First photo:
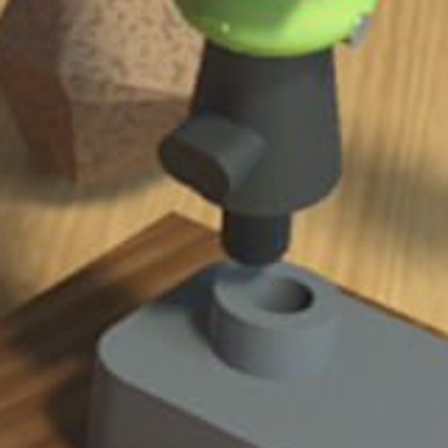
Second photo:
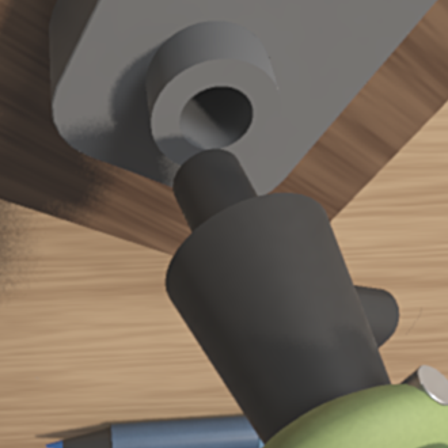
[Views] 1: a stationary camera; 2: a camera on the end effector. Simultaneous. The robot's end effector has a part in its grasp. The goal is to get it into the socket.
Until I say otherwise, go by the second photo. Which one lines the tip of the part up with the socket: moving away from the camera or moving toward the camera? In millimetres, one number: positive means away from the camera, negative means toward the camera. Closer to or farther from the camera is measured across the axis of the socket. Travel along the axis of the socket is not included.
-4.8
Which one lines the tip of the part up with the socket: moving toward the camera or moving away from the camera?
Toward
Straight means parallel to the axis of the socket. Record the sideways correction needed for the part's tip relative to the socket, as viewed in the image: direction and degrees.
Right, 12°
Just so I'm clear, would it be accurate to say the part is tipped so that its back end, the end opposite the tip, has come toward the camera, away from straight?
No
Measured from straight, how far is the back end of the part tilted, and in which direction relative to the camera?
6°, away from the camera
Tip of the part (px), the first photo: x=254, y=243
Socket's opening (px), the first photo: x=278, y=294
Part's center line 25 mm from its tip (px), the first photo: x=262, y=140
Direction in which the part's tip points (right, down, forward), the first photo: [0.01, 0.71, 0.70]
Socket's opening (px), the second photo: x=216, y=119
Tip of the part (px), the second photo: x=205, y=176
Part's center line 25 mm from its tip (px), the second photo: x=258, y=280
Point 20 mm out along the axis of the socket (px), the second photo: x=233, y=196
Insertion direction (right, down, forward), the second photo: [-0.09, -0.84, 0.54]
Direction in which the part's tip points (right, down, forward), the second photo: [-0.31, -0.82, 0.47]
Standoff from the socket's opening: 8.4 mm
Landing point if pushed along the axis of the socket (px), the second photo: x=199, y=145
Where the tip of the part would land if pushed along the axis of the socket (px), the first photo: x=249, y=282
